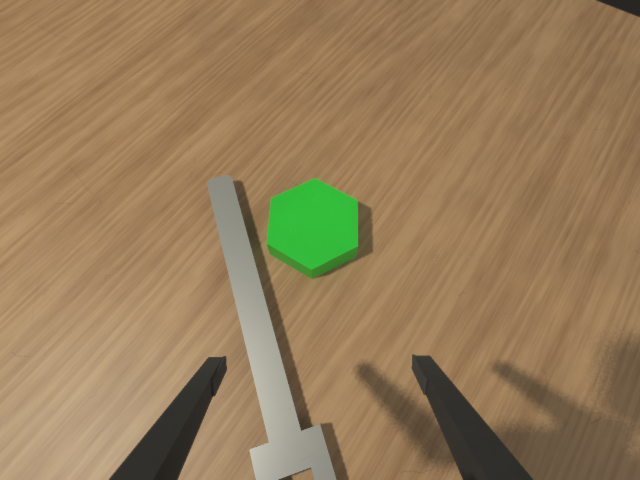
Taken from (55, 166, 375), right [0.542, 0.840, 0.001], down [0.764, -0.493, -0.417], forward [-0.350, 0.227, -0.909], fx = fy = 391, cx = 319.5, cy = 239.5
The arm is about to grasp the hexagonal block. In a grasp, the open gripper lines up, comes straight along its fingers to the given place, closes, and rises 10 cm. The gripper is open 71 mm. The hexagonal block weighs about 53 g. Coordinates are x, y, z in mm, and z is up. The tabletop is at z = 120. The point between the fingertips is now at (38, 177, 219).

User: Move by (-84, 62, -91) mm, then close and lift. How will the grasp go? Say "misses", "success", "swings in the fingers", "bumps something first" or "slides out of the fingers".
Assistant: bumps something first

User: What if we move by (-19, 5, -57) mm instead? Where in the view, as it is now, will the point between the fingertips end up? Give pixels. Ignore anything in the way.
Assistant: (308, 339)

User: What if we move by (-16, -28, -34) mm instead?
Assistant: (249, 375)

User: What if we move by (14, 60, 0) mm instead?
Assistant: (463, 308)

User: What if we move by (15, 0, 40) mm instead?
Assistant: (347, 388)
